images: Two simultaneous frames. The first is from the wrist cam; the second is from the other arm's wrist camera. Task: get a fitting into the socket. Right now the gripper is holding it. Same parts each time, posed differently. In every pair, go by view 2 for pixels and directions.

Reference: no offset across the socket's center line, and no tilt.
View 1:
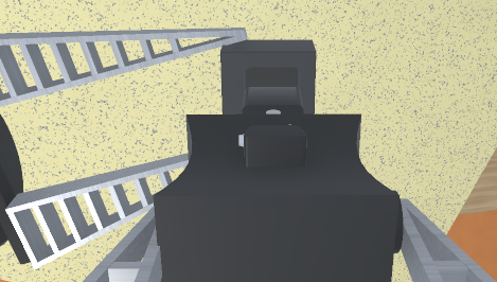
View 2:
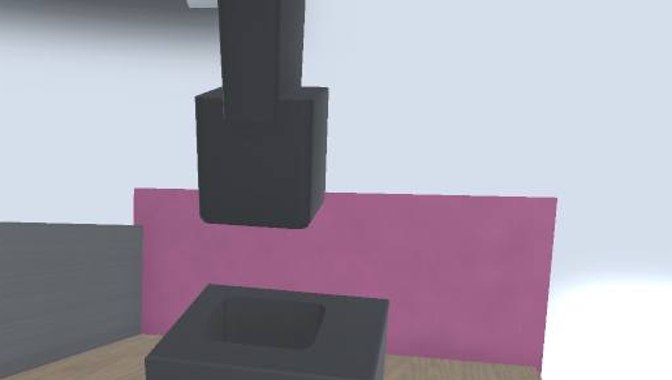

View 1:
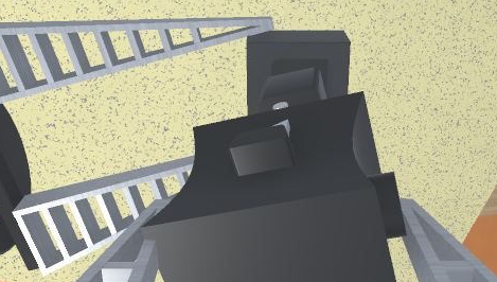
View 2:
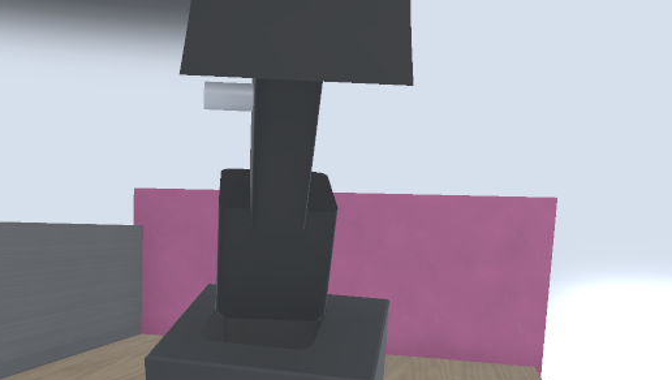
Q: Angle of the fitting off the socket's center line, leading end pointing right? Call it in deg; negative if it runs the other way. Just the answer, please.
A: -3
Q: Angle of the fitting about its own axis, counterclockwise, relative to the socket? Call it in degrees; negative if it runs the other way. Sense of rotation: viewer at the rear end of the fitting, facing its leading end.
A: 15
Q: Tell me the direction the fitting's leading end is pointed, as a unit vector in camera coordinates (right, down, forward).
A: [-0.05, 0.86, 0.51]

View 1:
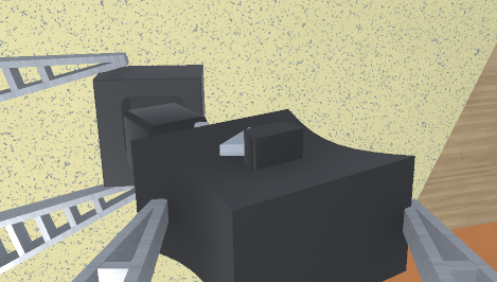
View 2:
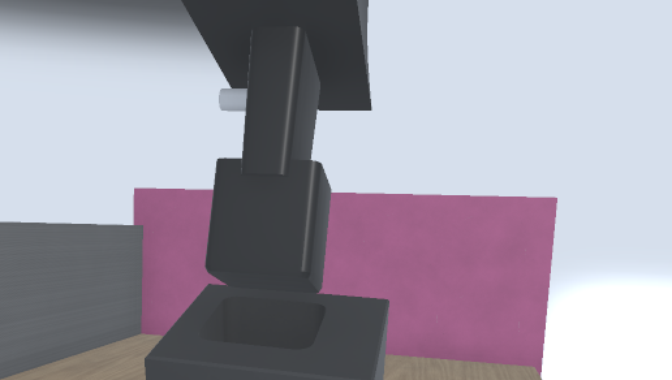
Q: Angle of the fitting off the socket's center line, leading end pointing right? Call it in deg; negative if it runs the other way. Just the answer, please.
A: -6
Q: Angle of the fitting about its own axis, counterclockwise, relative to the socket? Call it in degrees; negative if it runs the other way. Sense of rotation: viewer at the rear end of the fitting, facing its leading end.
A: 0
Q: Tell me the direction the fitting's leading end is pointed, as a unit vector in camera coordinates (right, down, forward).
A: [-0.10, 0.99, -0.10]

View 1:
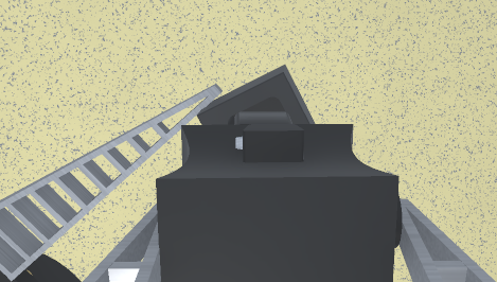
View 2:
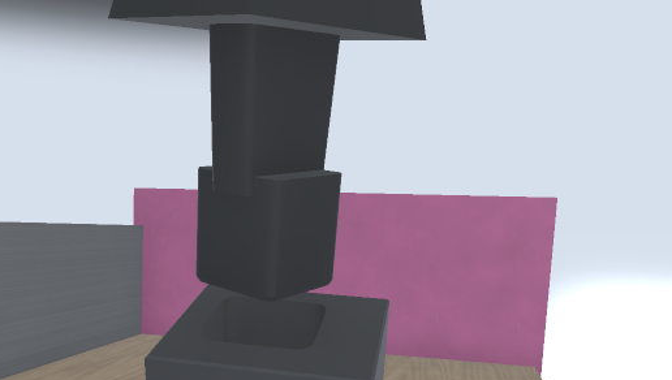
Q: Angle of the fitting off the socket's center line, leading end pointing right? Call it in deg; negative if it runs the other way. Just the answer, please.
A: -3
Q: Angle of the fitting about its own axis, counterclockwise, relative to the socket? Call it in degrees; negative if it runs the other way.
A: -27
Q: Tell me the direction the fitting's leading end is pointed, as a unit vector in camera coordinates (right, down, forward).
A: [-0.04, 0.95, 0.32]

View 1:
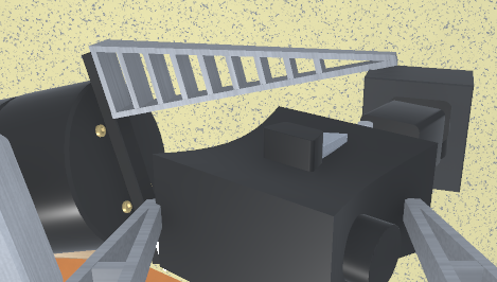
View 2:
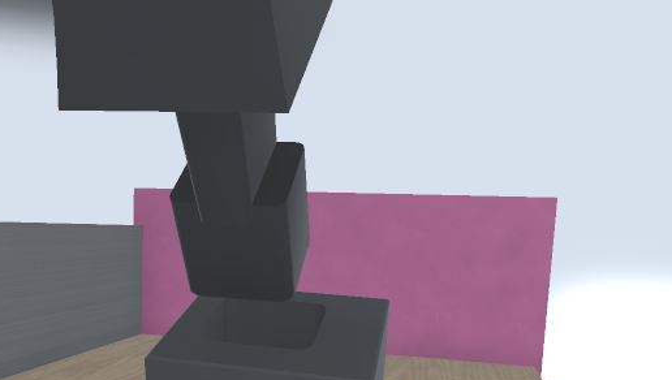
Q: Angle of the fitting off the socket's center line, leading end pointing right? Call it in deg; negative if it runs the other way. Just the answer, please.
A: 6
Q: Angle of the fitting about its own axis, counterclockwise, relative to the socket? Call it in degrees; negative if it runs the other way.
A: 0
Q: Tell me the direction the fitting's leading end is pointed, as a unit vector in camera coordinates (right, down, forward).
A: [0.11, 0.72, 0.68]

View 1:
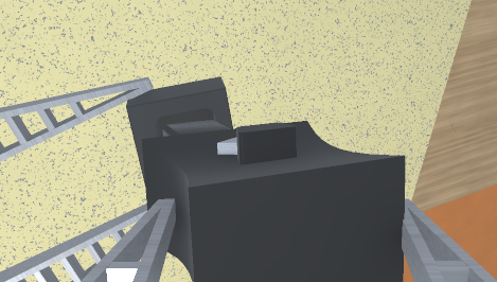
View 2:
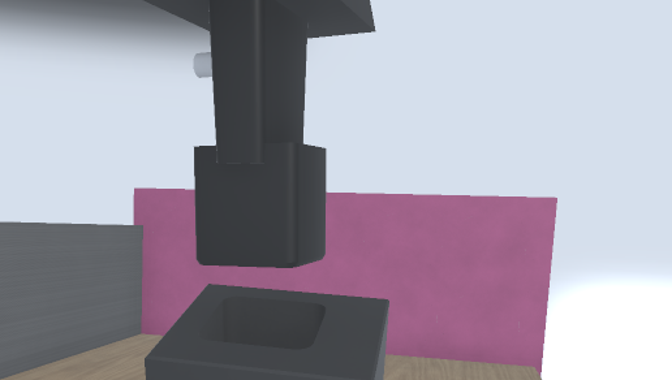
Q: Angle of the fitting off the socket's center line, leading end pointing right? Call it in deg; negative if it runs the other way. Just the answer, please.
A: 0
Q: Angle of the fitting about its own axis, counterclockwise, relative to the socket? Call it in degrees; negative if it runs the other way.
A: -8
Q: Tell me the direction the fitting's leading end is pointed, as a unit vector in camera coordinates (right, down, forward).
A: [0.01, 0.98, 0.17]
